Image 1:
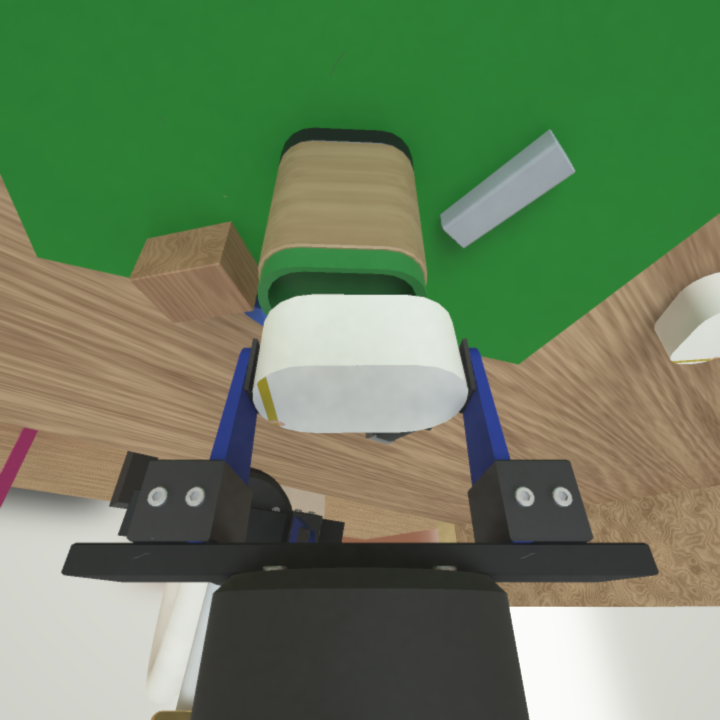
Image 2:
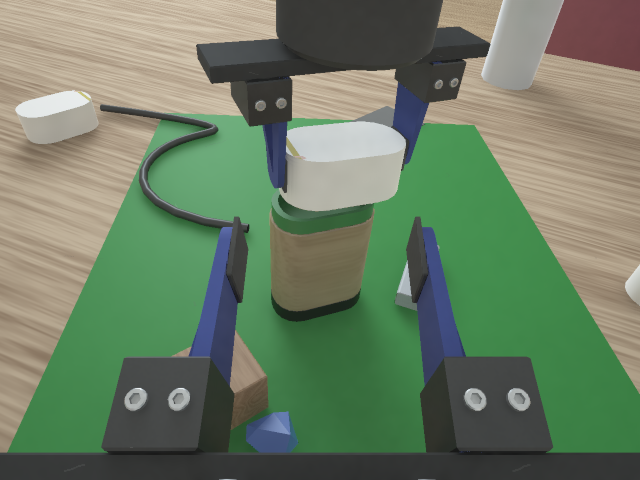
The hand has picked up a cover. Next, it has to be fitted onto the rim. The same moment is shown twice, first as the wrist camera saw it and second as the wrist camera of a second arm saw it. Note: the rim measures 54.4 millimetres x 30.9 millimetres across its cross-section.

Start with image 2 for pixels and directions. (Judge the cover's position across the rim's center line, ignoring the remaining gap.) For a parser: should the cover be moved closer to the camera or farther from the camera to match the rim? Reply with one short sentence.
It should be moved farther from the camera.
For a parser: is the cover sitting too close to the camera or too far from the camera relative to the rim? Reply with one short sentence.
It is too close to the camera.
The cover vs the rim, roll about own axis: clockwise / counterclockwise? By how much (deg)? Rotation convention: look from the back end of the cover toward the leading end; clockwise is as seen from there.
0°
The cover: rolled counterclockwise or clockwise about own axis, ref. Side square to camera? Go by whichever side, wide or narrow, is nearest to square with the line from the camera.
Counterclockwise
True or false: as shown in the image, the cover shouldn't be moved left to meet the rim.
False
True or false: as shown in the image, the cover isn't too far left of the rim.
True
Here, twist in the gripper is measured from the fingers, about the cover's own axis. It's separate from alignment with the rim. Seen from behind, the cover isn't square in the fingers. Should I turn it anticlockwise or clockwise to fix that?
anticlockwise
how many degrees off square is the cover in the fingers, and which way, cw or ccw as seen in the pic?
2° cw
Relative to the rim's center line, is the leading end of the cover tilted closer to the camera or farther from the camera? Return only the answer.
Closer
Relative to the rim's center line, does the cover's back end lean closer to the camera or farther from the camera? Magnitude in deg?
4° farther
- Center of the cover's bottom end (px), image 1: x=358, y=335
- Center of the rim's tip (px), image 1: x=342, y=303
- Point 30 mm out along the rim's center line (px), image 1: x=339, y=383
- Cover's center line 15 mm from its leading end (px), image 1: x=359, y=373
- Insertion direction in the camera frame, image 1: [0.00, -0.84, 0.54]
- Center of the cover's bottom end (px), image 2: x=338, y=187
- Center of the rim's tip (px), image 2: x=324, y=198
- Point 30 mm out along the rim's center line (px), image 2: x=328, y=147
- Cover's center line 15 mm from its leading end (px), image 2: x=341, y=160
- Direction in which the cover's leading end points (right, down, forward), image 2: [-0.07, 0.79, 0.61]
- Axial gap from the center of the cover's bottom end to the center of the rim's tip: 9.4 mm
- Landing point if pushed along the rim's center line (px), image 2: x=337, y=201
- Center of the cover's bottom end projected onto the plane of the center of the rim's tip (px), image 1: x=358, y=313
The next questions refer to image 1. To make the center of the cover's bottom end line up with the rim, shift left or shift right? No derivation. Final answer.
Left
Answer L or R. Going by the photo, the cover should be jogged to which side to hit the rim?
L
